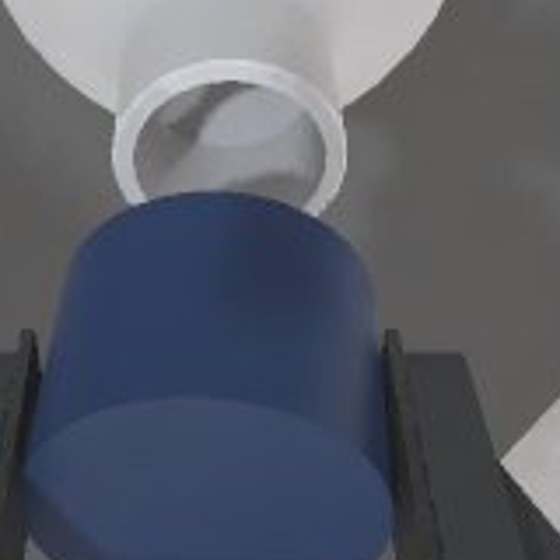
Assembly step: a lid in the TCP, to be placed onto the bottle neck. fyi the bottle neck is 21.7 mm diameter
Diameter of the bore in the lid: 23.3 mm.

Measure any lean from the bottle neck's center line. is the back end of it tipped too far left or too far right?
left

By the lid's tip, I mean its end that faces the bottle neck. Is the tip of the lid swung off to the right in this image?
Yes.

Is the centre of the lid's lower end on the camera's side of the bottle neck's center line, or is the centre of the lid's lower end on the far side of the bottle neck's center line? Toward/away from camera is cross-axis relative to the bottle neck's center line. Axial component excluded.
Far side

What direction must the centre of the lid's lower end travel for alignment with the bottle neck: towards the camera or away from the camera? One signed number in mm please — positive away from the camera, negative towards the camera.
-7
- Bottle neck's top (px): (229, 162)
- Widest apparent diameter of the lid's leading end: 312 px
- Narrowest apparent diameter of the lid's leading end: 217 px
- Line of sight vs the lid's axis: 46.2°
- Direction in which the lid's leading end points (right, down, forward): [0.06, -0.64, 0.77]
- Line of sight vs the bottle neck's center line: 36.9°
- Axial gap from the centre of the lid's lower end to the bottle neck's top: 12 mm
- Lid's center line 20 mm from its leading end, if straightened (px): (220, 502)
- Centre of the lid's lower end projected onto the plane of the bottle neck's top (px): (217, 218)
